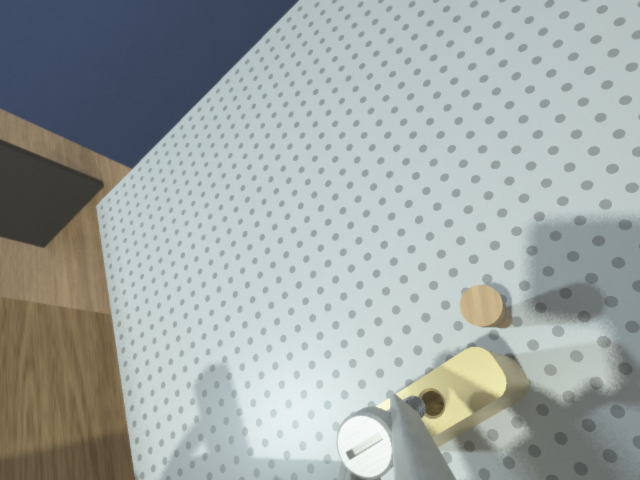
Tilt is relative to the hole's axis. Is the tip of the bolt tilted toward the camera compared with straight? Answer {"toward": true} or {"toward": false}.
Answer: {"toward": false}
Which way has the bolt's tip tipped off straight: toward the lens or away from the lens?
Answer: Away from the lens, by 6.5°.
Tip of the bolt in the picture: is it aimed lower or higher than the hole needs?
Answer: higher
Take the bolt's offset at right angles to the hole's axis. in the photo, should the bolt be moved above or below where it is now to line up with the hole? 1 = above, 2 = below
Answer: 1
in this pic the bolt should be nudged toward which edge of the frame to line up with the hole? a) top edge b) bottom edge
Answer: a
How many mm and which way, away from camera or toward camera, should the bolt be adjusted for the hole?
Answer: 1 mm away from the camera.
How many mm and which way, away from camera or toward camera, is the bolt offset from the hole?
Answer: 1 mm toward the camera.
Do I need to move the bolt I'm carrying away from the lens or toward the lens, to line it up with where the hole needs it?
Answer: I need to move it away from the lens.
